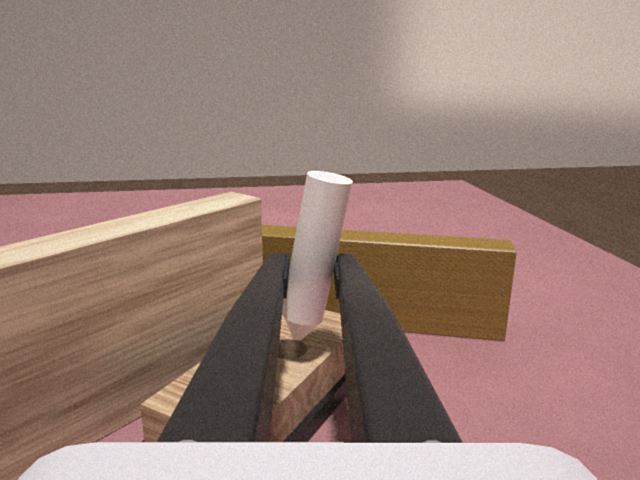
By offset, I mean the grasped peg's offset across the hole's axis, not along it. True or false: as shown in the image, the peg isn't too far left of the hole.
True
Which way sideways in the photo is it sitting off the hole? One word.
right
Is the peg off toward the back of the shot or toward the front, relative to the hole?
Toward the front
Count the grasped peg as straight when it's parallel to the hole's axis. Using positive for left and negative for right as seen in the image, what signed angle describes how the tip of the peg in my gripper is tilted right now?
10°
